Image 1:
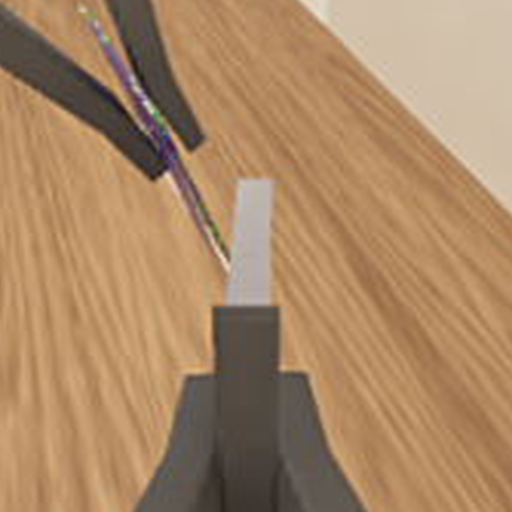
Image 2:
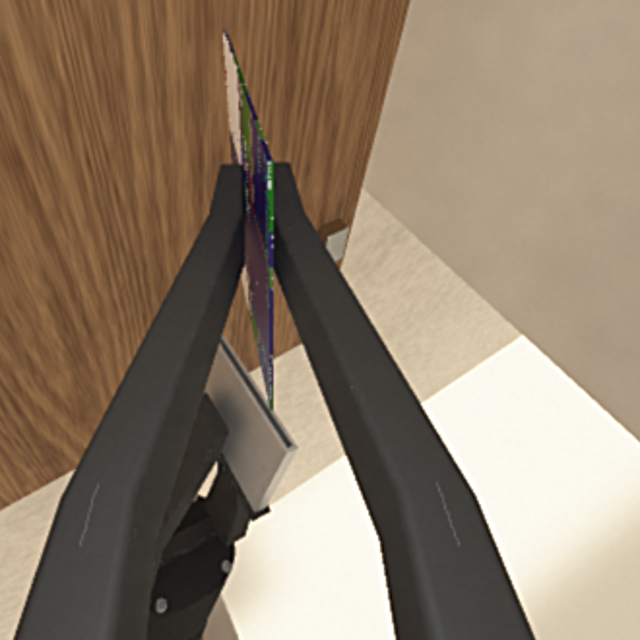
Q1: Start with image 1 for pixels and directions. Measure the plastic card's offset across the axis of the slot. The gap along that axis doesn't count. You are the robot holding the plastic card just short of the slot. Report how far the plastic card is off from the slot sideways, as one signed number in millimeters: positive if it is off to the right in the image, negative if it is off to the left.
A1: -7.8 mm

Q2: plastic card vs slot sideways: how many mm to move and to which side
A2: 7.8 mm, right

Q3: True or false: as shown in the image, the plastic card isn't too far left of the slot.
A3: False

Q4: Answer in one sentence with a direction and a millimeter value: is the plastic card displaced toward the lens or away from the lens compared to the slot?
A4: It is displaced 1.5 mm toward the lens.

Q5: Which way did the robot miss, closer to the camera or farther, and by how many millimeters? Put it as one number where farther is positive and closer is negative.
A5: -1.5 mm

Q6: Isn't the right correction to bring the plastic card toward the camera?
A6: No

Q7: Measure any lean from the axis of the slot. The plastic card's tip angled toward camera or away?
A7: toward

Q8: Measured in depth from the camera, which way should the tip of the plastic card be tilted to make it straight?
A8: Away from the camera

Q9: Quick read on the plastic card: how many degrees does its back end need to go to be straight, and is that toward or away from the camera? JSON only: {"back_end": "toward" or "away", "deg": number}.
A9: {"back_end": "toward", "deg": 3}

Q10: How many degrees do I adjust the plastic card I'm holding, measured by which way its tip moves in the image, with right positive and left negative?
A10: -20°
